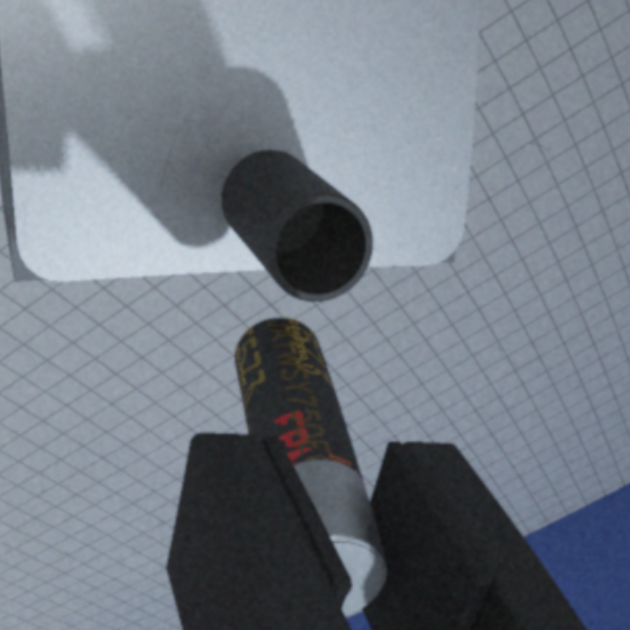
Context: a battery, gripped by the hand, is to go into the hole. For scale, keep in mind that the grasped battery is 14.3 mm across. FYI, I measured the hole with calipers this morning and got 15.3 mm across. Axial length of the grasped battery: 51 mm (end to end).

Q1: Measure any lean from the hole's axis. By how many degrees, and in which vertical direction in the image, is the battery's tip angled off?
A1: 7° up

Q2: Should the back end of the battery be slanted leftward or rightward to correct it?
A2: It should be slanted rightward.

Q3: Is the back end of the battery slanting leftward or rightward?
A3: It slants leftward.

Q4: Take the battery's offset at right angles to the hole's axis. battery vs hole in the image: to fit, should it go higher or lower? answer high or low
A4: high

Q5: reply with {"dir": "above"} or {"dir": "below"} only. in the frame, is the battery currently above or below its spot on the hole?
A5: {"dir": "below"}

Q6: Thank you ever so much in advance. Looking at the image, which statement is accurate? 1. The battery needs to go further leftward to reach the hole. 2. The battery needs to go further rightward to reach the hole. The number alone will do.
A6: 2

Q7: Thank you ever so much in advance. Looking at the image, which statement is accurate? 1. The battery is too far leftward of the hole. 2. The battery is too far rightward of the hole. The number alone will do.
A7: 1

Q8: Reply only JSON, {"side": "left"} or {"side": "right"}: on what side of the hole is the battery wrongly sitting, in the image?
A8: {"side": "left"}
